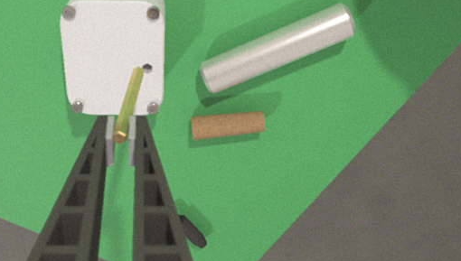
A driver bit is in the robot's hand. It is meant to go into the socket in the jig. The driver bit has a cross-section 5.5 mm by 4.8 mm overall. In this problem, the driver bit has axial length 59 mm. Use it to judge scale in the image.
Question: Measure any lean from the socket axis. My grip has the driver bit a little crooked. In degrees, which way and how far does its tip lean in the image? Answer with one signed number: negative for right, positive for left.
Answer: -4°
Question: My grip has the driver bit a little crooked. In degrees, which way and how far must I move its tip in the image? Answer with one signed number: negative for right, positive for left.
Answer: 4°
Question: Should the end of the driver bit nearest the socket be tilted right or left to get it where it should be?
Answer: left
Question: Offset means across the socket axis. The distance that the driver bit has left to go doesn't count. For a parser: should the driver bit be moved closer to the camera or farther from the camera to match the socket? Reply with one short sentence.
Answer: It should be moved farther from the camera.
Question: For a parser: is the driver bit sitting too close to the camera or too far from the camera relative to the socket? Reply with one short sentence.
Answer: It is too close to the camera.
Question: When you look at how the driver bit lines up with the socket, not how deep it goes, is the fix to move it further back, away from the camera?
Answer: Yes
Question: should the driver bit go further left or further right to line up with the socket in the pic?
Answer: further right
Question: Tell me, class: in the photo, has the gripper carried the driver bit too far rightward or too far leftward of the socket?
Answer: It has carried it too far leftward.
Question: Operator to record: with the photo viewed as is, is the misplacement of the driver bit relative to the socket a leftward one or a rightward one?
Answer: Leftward
